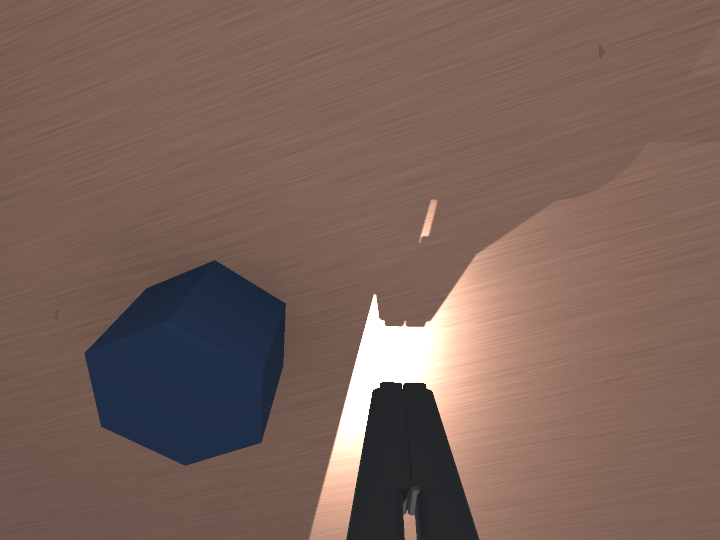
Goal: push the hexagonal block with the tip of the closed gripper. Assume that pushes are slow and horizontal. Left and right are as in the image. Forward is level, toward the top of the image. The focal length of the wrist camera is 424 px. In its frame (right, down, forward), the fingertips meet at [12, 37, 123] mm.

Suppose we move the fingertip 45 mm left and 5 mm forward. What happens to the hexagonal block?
It slides along with almost no turn.

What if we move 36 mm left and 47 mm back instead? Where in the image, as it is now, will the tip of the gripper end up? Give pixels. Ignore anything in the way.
[289, 497]
